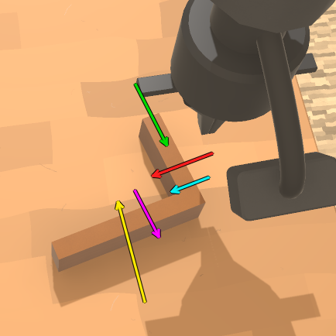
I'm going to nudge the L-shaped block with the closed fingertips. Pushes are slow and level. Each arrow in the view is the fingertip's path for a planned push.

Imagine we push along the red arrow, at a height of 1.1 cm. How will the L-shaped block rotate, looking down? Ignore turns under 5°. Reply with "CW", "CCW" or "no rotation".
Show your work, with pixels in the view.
The push goes from (212, 153) to (153, 175).
In the view, it goes mostly left.
The center of mass is at (142, 203).
The push's line passes above the center of mass.
Pushing left, above the center of mass, turns it counterclockwise.
Answer: CCW
